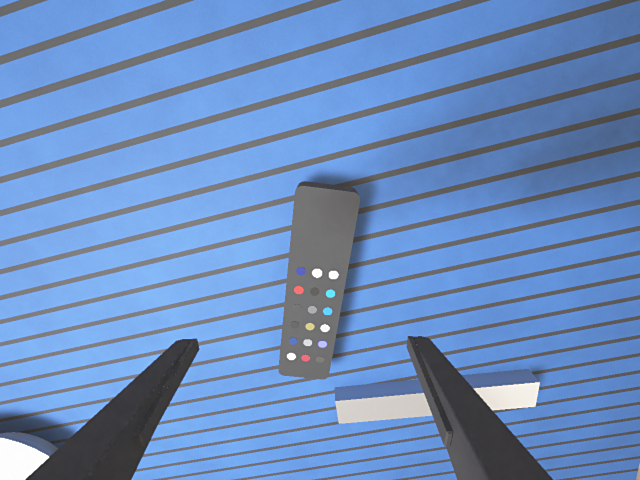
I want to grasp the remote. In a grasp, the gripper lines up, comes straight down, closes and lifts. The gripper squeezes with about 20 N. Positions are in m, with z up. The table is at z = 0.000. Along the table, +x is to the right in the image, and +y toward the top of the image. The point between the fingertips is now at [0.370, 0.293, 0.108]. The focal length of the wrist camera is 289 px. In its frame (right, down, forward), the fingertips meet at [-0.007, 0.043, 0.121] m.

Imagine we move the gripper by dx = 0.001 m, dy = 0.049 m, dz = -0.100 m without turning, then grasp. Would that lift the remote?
No
